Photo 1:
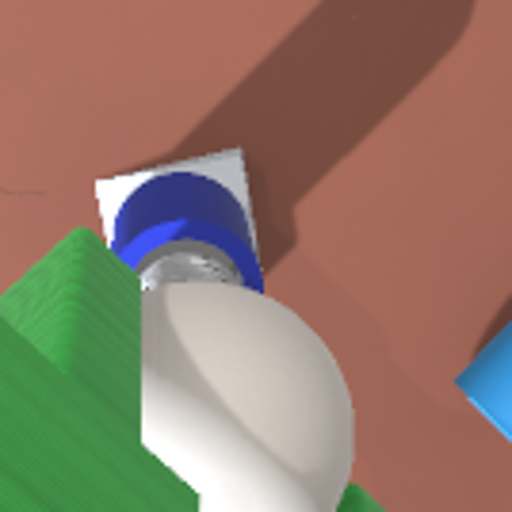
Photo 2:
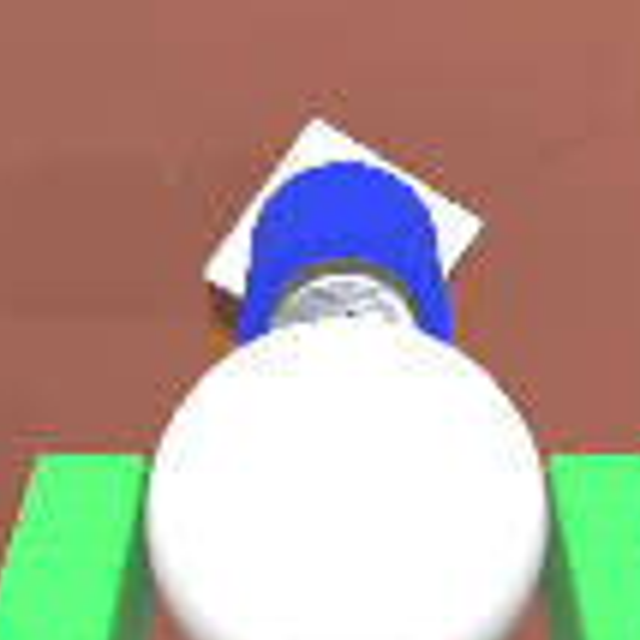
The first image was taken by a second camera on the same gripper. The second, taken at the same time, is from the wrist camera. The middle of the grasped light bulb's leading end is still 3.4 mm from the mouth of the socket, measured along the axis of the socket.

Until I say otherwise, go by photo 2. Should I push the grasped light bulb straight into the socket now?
Yes. It's lined up and straight, so slide it straight in.
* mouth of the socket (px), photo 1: (185, 293)
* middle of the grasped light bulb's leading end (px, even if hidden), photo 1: (186, 302)
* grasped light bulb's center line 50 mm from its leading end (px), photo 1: (202, 493)
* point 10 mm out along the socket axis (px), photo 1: (188, 321)
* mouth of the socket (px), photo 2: (344, 329)
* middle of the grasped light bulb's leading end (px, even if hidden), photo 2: (345, 341)
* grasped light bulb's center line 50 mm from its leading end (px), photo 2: (347, 591)
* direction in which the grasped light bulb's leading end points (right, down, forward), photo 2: [-0.01, -0.47, 0.88]
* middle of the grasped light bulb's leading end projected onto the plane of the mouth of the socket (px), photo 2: (344, 328)
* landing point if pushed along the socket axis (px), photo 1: (185, 293)
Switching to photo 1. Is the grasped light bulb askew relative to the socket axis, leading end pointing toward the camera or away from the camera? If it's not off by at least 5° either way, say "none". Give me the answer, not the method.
none
